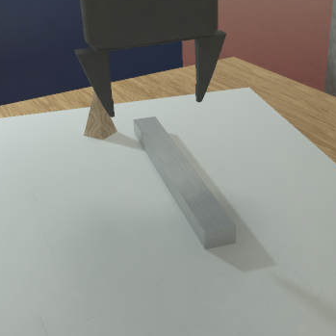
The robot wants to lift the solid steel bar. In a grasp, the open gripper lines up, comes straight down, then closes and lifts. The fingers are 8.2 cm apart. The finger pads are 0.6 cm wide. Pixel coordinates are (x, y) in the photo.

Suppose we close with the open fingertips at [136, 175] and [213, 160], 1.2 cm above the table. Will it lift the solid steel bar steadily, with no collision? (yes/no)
yes
